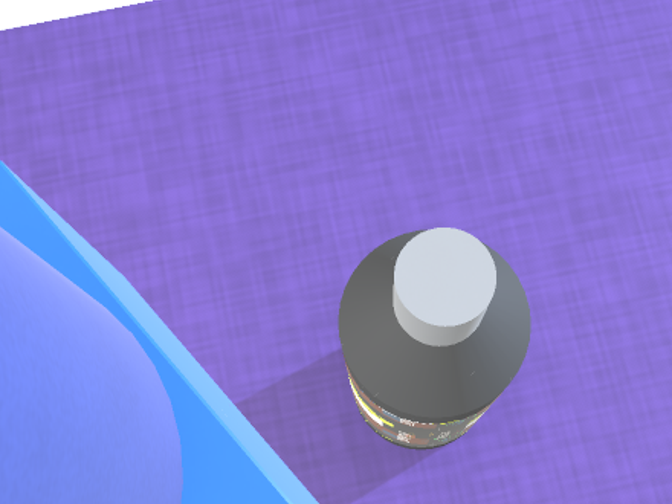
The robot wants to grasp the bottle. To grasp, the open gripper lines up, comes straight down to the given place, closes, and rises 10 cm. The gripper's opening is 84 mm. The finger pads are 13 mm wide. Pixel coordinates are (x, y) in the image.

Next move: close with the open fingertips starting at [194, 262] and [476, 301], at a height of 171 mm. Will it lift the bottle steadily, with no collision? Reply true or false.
false
